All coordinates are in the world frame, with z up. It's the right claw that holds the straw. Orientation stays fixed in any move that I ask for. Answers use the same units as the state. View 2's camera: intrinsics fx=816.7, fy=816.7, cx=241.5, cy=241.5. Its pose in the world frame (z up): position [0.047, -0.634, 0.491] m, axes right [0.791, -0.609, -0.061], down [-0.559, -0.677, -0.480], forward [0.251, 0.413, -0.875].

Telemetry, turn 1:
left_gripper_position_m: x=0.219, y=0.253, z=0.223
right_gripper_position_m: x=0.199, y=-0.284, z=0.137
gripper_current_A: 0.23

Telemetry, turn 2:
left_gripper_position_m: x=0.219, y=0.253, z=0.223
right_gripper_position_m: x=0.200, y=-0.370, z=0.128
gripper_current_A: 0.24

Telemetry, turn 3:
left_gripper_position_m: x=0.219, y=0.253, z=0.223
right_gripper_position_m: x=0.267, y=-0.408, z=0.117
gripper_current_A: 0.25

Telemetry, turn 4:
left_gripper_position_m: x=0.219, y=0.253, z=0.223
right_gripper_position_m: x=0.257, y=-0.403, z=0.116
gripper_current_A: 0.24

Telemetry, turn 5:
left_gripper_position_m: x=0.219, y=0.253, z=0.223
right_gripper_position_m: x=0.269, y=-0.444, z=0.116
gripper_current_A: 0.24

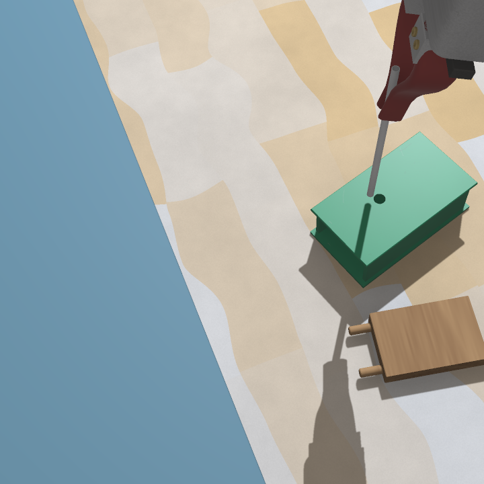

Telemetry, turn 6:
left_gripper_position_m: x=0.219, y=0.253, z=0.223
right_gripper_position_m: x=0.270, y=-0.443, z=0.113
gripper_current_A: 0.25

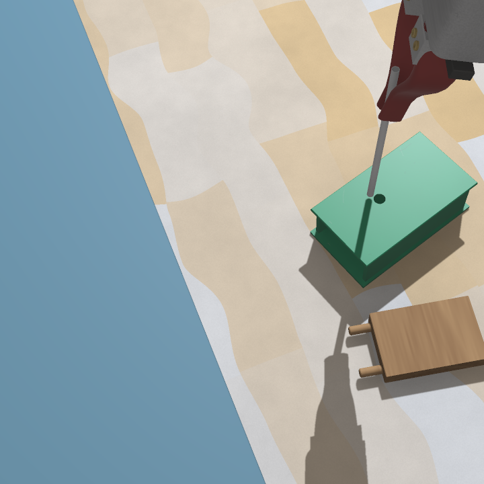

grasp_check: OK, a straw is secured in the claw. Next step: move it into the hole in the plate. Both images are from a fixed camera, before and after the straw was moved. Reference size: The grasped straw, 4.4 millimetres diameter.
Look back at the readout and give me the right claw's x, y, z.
x=0.270, y=-0.443, z=0.113

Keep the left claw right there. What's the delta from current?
x=0.000, y=0.000, z=0.000
